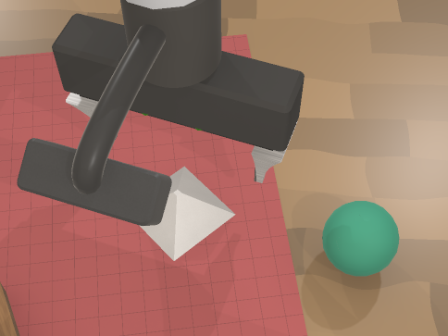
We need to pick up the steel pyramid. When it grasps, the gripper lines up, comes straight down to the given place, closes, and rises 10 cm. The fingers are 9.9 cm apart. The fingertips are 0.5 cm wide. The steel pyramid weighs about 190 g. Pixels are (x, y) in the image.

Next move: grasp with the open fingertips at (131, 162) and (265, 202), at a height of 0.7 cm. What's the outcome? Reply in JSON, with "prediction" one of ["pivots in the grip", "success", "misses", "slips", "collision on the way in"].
{"prediction": "slips"}
